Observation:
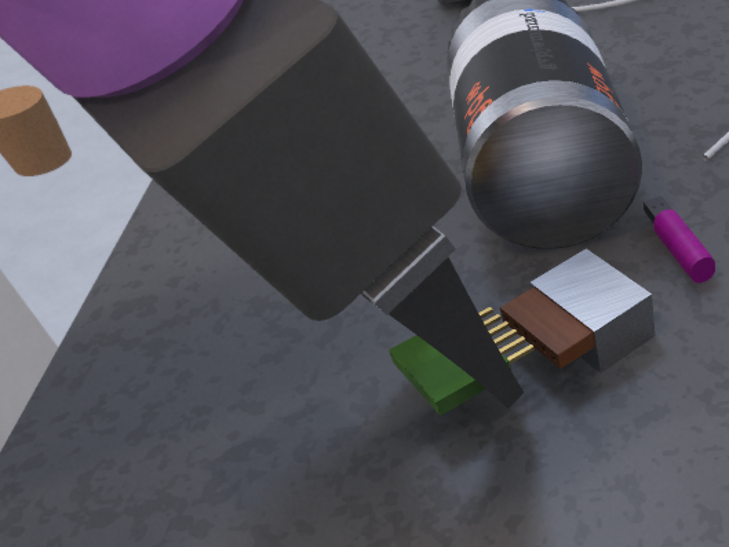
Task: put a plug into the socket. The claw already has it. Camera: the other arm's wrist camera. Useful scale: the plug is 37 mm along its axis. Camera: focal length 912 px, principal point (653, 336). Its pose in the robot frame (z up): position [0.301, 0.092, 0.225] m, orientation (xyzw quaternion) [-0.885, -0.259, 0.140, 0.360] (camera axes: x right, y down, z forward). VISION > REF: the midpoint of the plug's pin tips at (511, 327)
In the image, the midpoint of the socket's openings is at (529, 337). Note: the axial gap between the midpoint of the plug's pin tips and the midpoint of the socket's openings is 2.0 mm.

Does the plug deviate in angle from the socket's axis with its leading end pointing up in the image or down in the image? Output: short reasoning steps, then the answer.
Leading end at (511, 327)
30 mm back along its center line: (432, 371)
If it were straight, that would be at (435, 375)
The difference has a component of 4.6 px up in the image
At about 3.15 px/mm, that's 4.6 / 3.15 = 1.5 mm
Its rear end leans asin(1.5 / 30) = 3° that way, so its leading end points down in the image
So: down
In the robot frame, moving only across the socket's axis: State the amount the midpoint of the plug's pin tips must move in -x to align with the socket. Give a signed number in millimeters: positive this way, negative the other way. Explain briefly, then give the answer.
Move down in the image ≈ 5.9 mm, along [0.71, -0.17, -0.69]
Move away from the camera ≈ -3.7 mm, along [-0.67, 0.16, -0.73]
x: 5.9 × 0.71 + -3.7 × -0.67 = 6.7 mm
So: -6.7
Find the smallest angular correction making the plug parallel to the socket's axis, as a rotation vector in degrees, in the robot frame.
[1, 0, 3]
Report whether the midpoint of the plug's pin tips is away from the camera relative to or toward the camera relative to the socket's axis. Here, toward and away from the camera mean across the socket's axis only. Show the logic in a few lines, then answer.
Leading end at (511, 327), socket at (529, 337)
Gap along the axis ≈ 2.0 mm
Pushed straight in, it lands at (516, 324)
Its miss has a component of 3.8 px away from the camera
Scale that way ≈ 1.03 px/mm
Offset = 3.8 / 1.03 = 3.7 mm
So: away
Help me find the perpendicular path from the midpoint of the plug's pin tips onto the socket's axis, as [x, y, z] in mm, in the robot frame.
[6.6, -1.6, -1.4]
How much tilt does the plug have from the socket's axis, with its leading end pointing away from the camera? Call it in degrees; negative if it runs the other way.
-1
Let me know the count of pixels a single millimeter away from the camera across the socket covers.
1.0
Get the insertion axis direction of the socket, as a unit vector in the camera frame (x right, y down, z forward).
[0.74, -0.51, 0.45]
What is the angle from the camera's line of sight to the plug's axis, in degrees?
72 degrees
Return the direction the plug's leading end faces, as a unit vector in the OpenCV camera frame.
[0.77, -0.47, 0.43]
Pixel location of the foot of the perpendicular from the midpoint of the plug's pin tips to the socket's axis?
(524, 340)
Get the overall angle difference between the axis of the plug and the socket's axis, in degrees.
3 degrees
